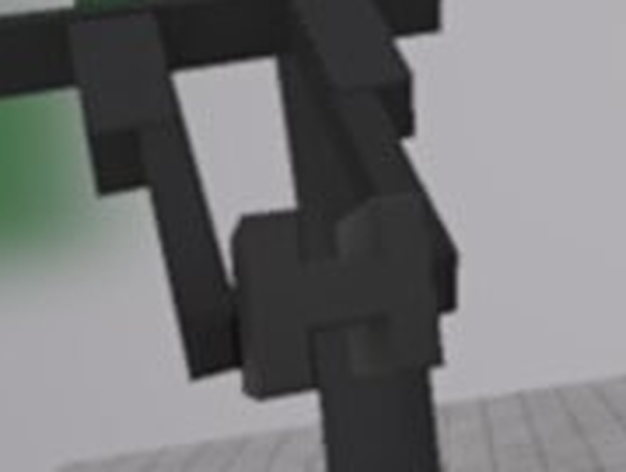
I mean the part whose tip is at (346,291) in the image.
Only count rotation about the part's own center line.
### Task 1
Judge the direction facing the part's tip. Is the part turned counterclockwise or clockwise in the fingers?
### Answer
clockwise
